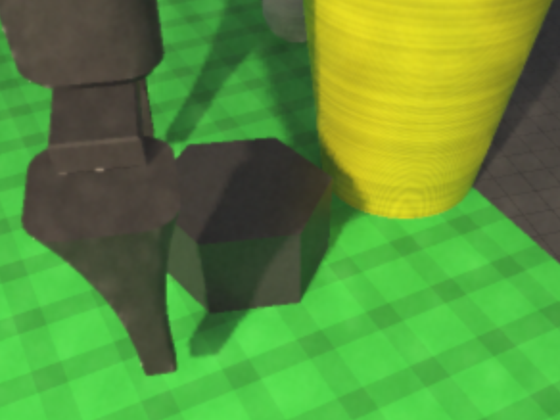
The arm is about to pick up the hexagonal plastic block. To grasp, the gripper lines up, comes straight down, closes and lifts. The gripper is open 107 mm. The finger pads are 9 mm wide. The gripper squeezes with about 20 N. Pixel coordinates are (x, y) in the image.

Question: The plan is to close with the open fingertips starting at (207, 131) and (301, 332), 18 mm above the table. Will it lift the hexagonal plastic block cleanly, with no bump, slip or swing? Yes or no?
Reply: Yes
